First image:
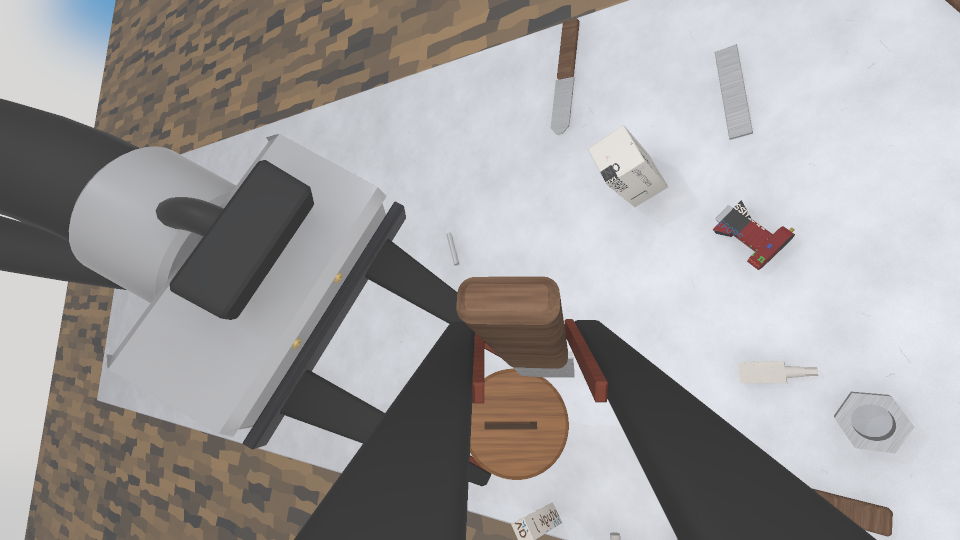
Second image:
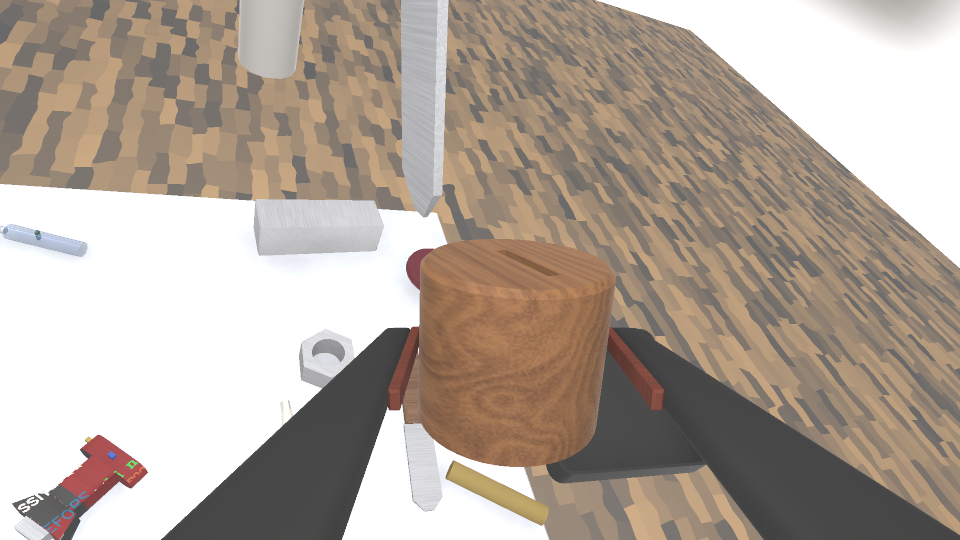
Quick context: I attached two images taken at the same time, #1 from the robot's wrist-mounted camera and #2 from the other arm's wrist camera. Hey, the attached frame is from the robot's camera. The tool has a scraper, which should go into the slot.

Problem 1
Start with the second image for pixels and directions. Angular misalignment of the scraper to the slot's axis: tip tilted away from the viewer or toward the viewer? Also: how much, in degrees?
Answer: away, 11°
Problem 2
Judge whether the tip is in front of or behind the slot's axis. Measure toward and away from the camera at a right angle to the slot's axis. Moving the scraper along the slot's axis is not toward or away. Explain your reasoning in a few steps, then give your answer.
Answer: Tip at [420, 212], slot at [525, 261]
Gap along the axis ≈ 10.2 mm
Pushed straight in, it lands at [419, 252]
Its miss has a component of 4.4 px away from the viewer
Scale that way ≈ 1.08 px/mm
Offset = 4.4 / 1.08 = 4.1 mm
So: behind
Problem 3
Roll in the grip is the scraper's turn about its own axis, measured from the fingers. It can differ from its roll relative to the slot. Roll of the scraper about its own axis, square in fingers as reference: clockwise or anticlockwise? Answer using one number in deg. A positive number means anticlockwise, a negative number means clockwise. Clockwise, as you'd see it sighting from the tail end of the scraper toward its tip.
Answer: -3
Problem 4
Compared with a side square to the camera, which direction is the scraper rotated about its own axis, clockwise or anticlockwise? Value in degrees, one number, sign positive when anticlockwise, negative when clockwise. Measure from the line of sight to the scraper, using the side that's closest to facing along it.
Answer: +20
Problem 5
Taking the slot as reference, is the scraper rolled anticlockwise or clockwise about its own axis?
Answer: clockwise
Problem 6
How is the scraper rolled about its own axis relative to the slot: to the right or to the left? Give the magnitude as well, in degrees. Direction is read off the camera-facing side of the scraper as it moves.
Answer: left, 3°
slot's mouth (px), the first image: [510, 425]
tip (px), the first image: [548, 376]
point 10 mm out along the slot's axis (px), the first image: [511, 426]
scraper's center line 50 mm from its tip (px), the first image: [540, 360]
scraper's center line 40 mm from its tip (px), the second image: [422, 30]
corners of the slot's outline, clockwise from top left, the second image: [495, 250], [505, 249], [560, 274], [548, 276]
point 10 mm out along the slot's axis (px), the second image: [528, 221]
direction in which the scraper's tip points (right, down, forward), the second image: [-0.06, 0.88, 0.47]
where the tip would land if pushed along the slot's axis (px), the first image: [545, 376]
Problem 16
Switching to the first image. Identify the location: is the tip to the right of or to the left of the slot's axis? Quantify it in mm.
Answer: right, 16.1 mm
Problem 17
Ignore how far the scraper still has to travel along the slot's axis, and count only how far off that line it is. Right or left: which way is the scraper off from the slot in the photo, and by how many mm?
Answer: Right, 16.1 mm
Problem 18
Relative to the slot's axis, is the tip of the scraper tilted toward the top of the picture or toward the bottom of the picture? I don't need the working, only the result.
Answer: down
